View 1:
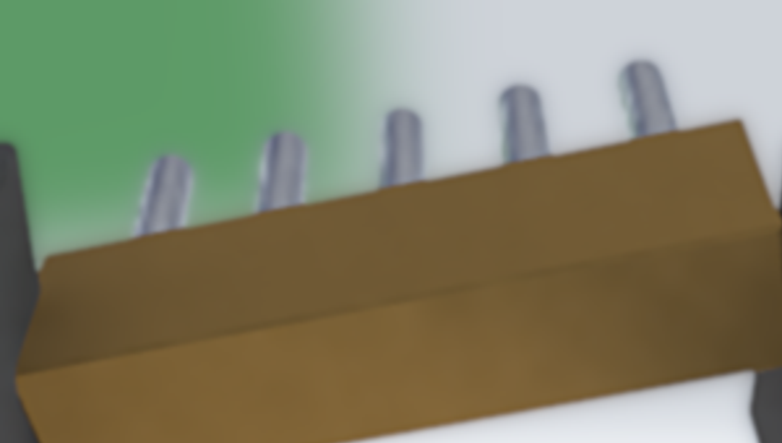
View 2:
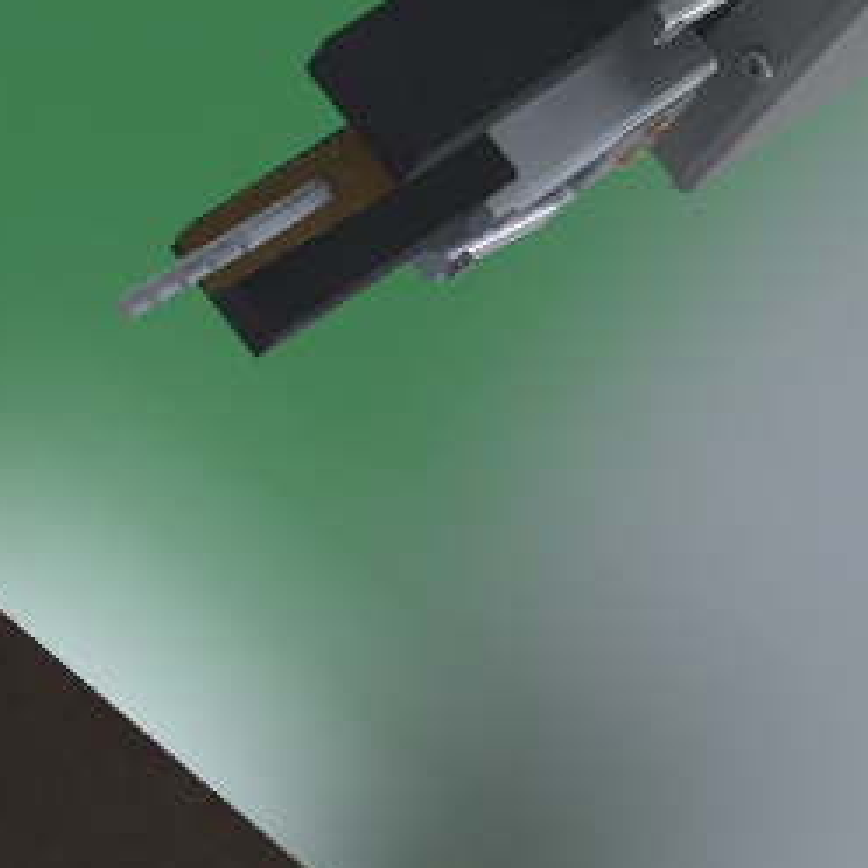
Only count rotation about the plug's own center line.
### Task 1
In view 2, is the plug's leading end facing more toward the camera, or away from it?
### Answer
toward
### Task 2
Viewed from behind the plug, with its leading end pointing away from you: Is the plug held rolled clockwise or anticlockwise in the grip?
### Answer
anticlockwise
